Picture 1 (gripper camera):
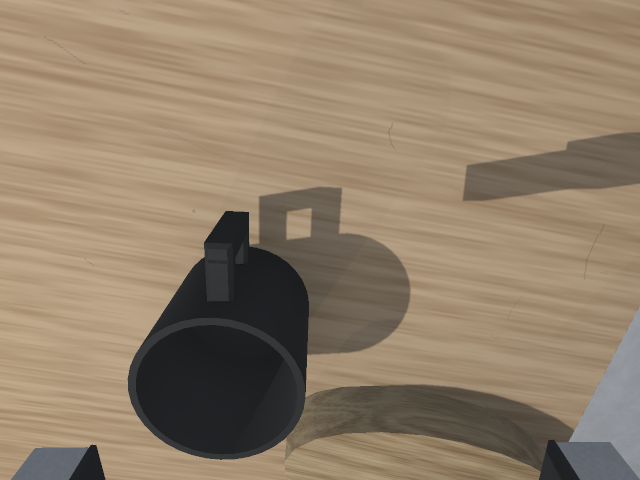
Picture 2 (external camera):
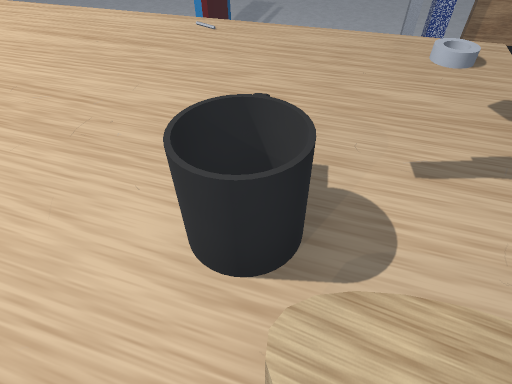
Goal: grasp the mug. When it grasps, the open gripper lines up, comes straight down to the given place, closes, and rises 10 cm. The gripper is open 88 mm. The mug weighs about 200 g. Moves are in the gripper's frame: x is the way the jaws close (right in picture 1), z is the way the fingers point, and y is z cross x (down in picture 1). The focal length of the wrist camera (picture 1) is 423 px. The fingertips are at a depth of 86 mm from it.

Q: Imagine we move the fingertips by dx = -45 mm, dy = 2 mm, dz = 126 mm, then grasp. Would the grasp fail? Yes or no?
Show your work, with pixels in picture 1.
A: Open fingertips: (135, 249) and (317, 247)
Their height above the table: 40 mm
Way in: clear.
The fingers overlap it by 26 mm from their tips.
Width at the pads: 12 mm
Once gripped, the pads press on it head-on.
Weight: about 200 g
Center of mass: (235, 326), 51 mm horizontally from the middle of where it's gripped
The pads can hold that.
Answer: No
